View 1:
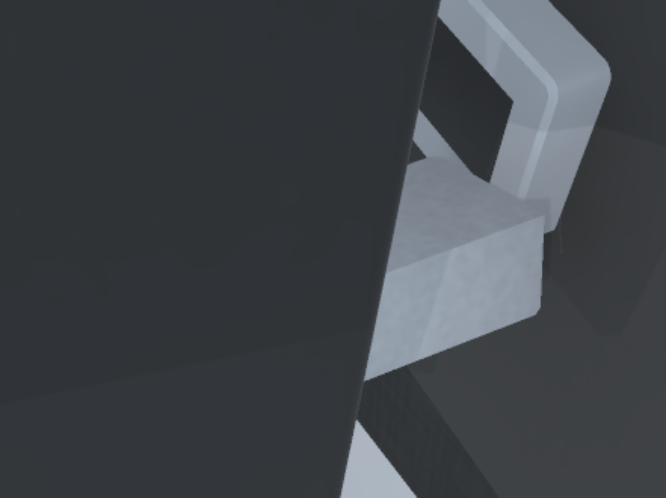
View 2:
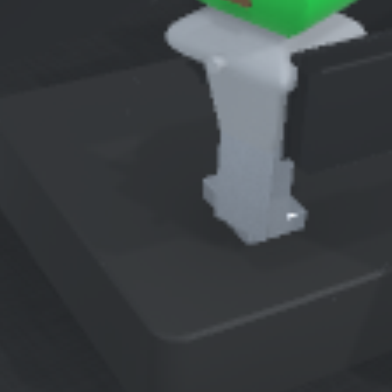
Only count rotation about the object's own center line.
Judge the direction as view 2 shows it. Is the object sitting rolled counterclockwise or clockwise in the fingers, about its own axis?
Counterclockwise

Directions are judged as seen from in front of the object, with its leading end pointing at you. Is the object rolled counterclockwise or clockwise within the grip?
Clockwise

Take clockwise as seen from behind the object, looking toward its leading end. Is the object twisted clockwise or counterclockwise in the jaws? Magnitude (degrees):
Counterclockwise, 22°
